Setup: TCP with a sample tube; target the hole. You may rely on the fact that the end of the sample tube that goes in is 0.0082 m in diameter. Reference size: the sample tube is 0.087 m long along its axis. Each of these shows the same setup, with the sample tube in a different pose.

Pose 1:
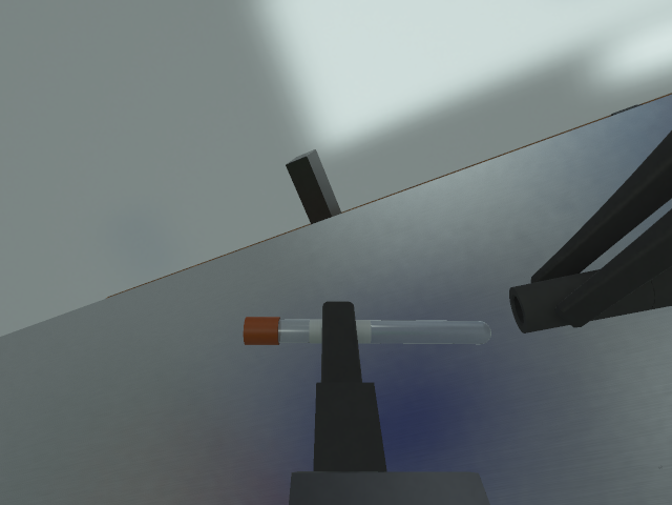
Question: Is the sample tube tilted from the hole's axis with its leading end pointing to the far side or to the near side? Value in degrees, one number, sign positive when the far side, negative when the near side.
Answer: 12

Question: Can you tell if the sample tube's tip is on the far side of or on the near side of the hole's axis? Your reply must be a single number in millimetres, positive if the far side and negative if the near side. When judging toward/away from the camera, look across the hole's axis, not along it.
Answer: 1.2

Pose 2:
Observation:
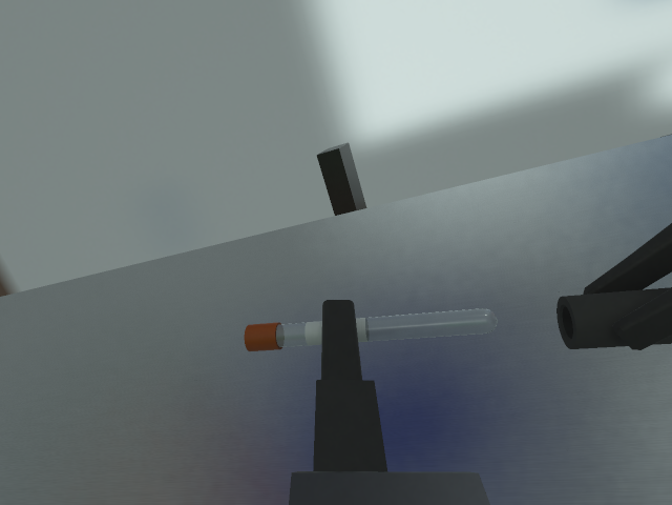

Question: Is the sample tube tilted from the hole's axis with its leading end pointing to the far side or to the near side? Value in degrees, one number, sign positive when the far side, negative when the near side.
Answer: 0

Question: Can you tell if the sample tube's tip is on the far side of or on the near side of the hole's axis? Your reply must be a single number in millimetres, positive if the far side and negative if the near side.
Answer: 1.5

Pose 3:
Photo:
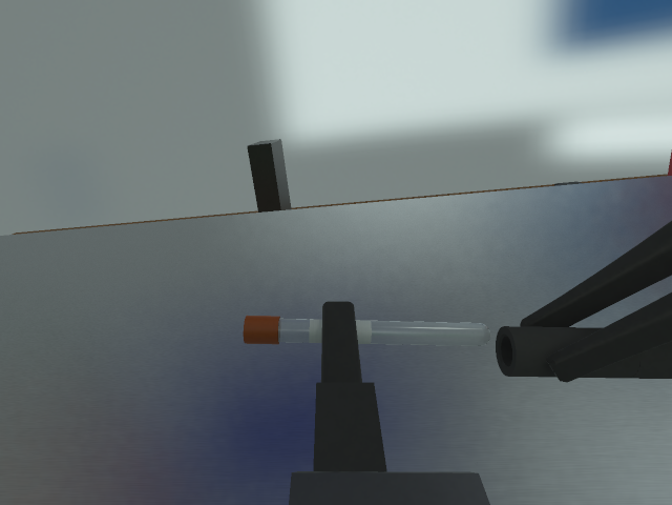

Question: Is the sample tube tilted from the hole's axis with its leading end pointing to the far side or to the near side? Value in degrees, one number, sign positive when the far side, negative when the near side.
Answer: 1

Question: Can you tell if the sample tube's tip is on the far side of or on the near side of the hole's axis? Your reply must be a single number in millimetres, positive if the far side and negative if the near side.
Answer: 7.0

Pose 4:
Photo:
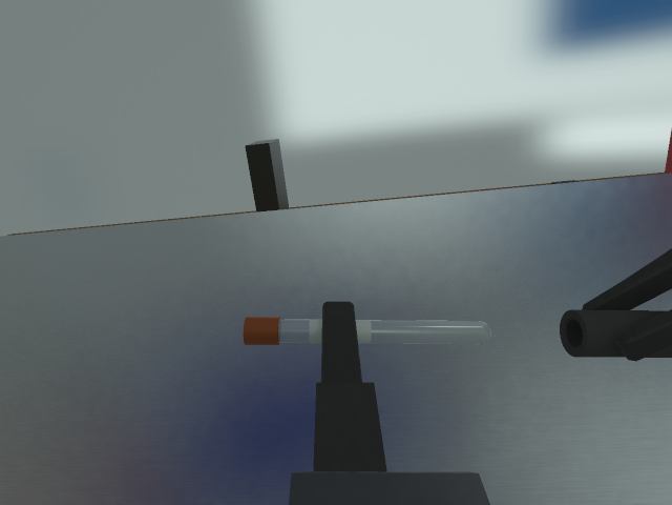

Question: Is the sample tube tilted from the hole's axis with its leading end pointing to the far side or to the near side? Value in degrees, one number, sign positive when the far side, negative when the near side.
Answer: 0

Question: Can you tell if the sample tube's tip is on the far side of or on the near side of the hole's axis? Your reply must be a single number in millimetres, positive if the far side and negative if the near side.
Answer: 0.0

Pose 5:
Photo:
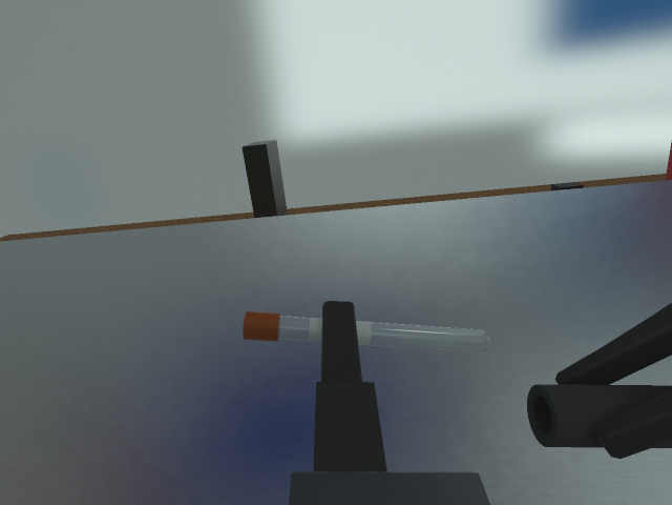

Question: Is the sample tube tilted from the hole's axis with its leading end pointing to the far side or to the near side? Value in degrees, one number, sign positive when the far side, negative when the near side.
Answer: 2

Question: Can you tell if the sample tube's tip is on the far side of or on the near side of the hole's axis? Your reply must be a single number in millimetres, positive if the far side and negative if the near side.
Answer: 26.2

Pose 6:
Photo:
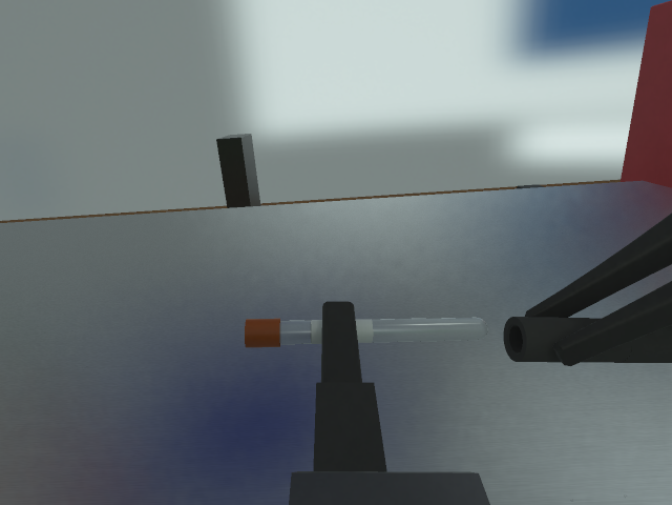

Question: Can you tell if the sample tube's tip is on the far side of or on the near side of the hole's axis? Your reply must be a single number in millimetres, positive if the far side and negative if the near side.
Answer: -2.5

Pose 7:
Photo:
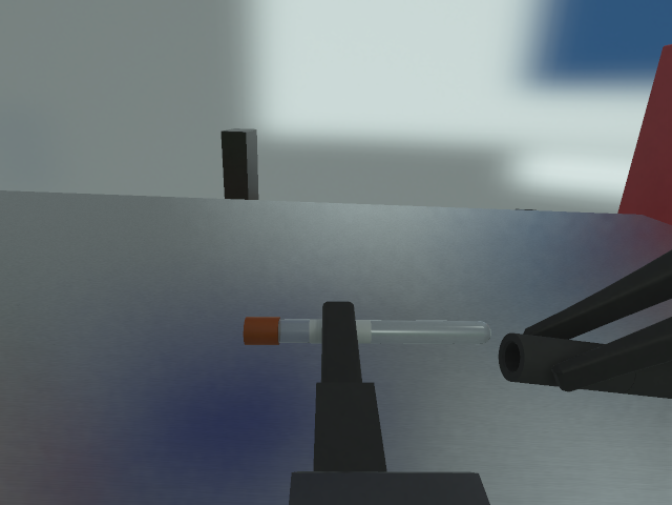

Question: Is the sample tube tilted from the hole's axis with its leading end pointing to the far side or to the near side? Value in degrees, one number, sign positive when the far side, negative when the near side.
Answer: -6

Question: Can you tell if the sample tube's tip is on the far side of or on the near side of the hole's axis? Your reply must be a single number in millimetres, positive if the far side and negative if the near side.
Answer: 3.8

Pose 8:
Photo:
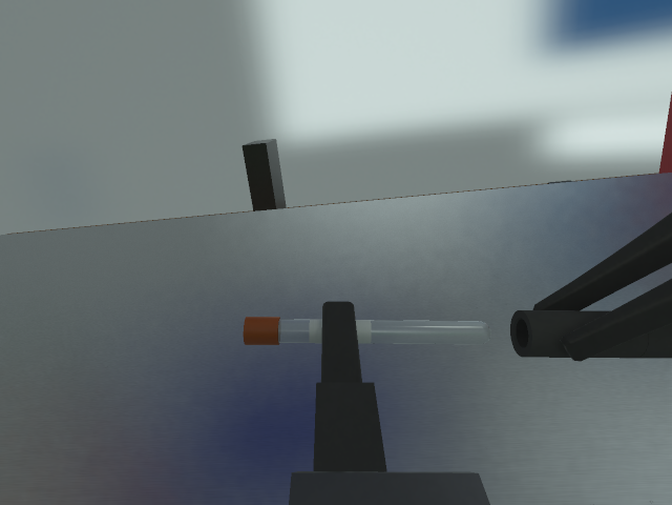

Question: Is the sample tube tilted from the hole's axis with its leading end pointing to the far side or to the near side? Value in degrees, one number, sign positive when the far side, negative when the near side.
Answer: 0

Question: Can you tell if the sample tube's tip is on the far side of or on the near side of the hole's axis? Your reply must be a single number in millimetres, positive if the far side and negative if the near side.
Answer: 0.2
